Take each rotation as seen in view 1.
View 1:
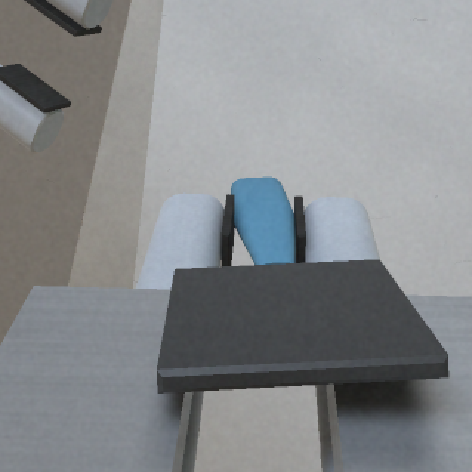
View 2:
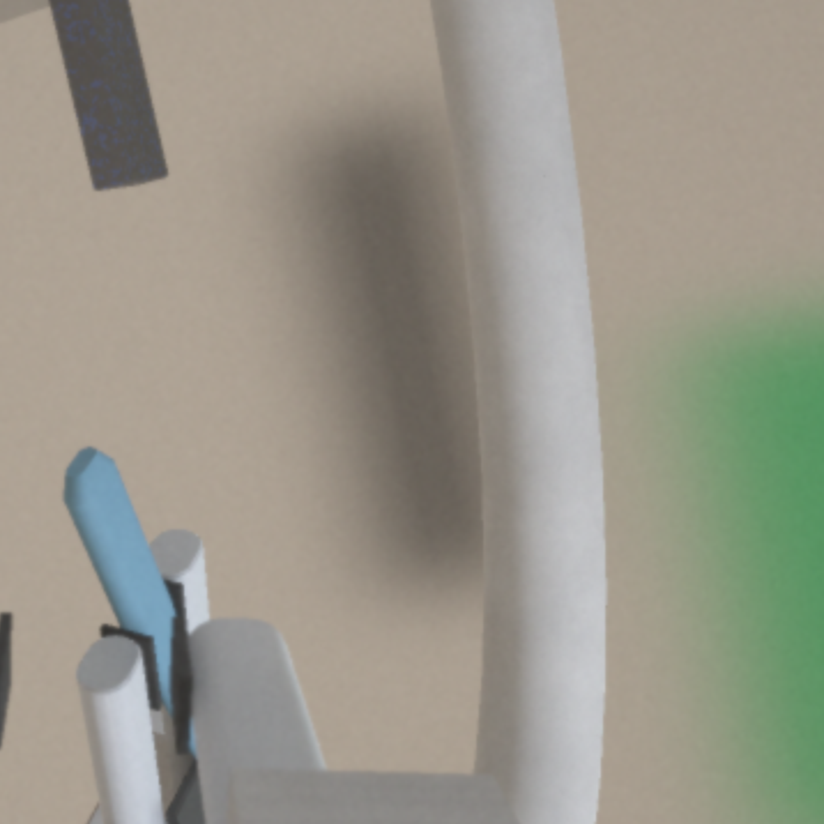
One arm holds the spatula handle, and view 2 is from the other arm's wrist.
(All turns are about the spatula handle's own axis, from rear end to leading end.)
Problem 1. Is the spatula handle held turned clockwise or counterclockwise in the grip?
Counterclockwise
